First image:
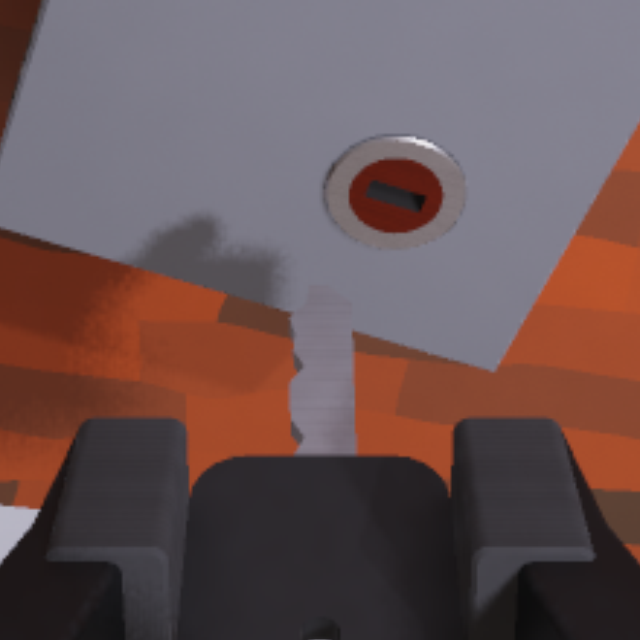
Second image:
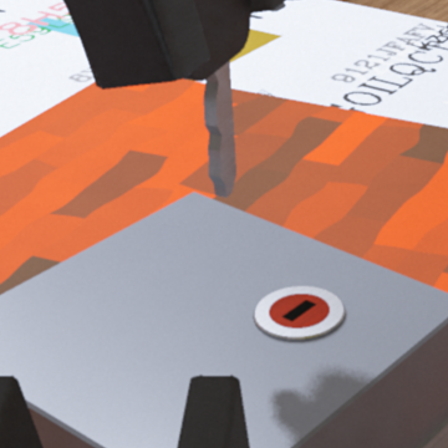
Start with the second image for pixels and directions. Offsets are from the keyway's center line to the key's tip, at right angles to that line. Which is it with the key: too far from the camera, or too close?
Too close to the camera, 4.8 mm.
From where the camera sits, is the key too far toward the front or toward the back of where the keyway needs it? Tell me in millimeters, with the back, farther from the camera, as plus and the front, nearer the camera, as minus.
-4.8 mm
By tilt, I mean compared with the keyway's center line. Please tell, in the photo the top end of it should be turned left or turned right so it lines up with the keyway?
left
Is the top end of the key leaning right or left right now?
Right
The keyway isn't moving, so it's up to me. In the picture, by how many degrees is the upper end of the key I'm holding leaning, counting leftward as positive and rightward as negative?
-2°
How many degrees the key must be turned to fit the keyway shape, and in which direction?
20° clockwise
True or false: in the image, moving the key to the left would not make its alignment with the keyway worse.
False
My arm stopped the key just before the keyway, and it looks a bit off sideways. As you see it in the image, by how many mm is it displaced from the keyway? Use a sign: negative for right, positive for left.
+14.1 mm
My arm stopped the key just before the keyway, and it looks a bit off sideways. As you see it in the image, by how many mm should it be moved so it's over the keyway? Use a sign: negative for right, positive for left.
-14.1 mm
